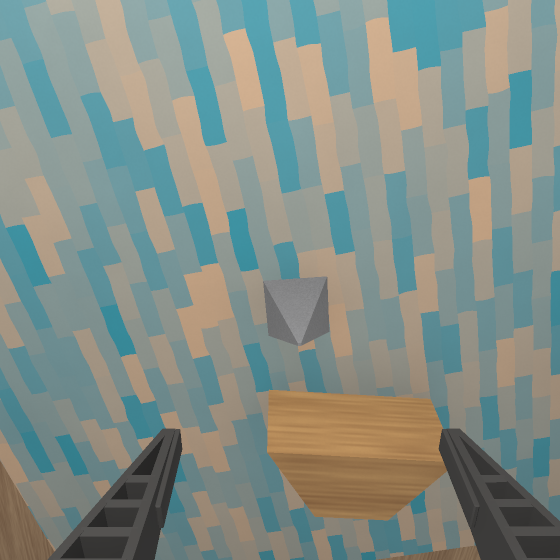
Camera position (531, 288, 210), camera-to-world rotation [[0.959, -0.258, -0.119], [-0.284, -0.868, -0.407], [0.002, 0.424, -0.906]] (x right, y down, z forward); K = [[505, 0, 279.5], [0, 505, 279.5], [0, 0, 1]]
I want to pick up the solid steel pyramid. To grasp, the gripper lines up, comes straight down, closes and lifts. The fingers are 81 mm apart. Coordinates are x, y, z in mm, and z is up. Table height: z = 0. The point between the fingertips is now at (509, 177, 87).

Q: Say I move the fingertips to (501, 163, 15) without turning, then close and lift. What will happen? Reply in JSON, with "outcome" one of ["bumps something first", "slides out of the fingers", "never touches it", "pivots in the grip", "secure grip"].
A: {"outcome": "never touches it"}

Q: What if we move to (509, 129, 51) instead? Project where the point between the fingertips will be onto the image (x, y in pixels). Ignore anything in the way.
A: (335, 463)

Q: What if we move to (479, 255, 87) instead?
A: (122, 240)

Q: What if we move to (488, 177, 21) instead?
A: (256, 341)

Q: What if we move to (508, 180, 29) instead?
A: (298, 335)

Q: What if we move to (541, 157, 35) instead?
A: (390, 368)

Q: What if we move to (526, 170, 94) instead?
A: (373, 458)

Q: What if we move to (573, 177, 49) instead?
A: (472, 325)

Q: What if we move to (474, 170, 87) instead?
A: (213, 479)
